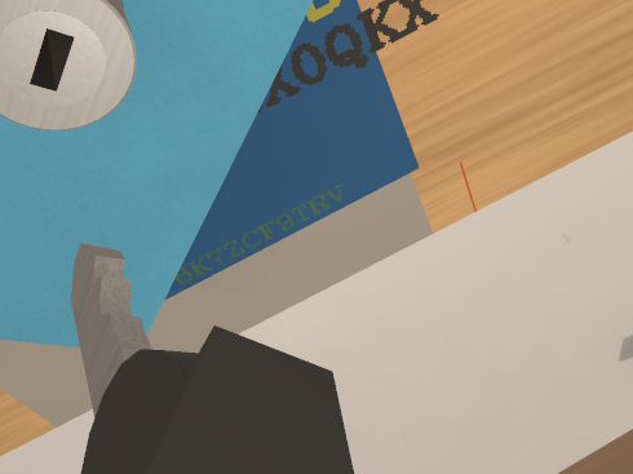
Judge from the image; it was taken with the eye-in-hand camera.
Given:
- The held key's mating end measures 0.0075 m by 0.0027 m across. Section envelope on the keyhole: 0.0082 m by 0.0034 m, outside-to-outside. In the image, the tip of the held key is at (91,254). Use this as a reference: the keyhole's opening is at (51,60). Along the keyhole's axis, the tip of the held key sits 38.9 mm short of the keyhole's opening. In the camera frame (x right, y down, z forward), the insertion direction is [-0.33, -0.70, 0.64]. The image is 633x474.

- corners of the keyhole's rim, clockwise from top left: (46,28), (74,37), (56,91), (29,83)
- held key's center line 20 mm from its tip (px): (129,409)
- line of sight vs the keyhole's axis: 28°
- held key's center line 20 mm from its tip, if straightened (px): (119,414)
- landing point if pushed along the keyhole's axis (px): (57,57)
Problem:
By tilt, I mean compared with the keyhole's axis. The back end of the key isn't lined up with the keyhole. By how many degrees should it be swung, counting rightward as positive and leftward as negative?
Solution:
-2°
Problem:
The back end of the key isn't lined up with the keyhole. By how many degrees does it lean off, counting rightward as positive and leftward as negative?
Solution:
+2°
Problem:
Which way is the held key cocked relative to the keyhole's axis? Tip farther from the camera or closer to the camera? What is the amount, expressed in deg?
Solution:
farther, 1°
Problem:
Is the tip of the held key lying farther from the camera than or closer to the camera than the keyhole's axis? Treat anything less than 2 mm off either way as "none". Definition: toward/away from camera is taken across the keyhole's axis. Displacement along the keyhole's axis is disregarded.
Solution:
none
